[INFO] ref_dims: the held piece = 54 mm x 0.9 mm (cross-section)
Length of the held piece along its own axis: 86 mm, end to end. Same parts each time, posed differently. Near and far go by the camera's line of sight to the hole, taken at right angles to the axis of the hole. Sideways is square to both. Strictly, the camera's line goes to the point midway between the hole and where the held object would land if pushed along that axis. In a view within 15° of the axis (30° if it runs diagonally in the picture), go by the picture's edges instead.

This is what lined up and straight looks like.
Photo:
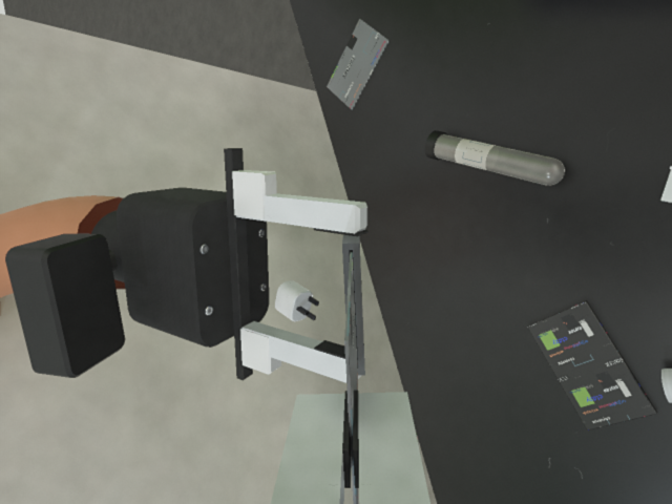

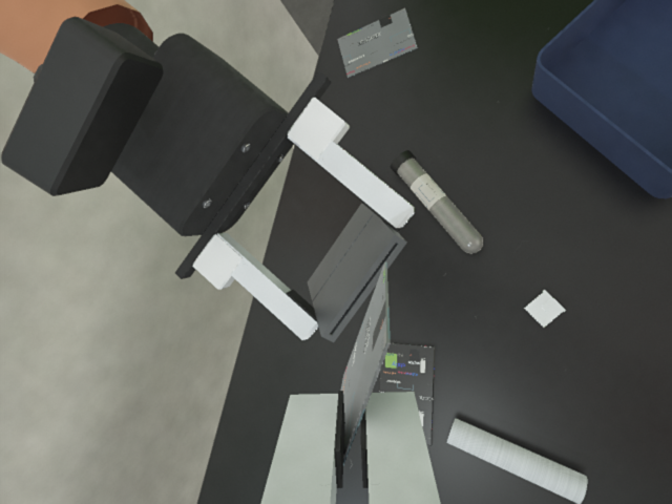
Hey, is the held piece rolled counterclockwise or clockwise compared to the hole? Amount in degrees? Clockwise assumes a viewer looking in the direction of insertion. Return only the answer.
Counterclockwise, 15.8°

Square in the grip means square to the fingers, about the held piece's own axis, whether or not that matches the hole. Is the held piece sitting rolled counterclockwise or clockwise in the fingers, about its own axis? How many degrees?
Clockwise, 21.2°

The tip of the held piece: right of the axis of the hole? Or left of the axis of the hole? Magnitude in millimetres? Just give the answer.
Left, 5.2 mm

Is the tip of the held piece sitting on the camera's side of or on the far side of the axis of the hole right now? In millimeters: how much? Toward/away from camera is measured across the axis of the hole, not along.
Far side, 1.3 mm

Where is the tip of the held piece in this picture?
[364, 320]

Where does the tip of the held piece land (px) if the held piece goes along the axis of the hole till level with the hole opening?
[354, 297]

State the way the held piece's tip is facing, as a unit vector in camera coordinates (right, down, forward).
[0.10, -0.19, 0.98]

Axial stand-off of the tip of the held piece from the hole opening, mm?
21.2 mm

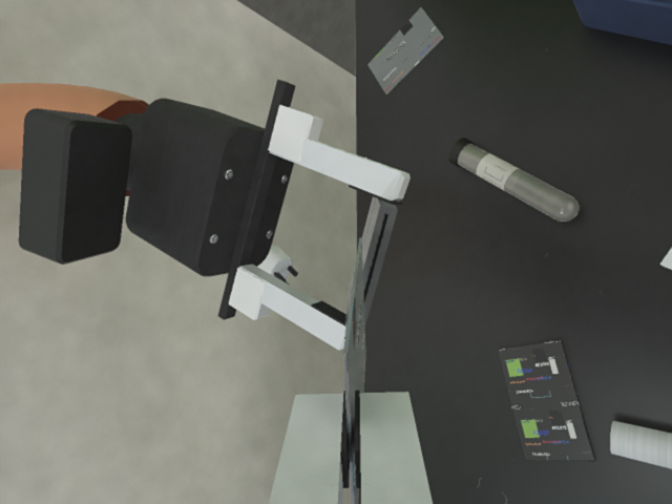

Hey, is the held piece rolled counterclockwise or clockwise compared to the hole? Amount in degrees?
Counterclockwise, 16.3°

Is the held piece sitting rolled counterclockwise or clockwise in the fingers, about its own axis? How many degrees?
Clockwise, 0.3°

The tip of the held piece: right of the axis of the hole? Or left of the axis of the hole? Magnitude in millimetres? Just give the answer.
Left, 3.6 mm

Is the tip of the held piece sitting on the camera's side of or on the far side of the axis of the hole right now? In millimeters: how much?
Far side, 8.8 mm

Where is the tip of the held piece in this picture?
[362, 298]

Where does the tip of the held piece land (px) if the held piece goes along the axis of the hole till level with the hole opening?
[362, 296]

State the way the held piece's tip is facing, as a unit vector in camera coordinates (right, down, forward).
[0.09, -0.32, 0.94]

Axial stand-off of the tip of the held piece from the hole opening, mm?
2.5 mm
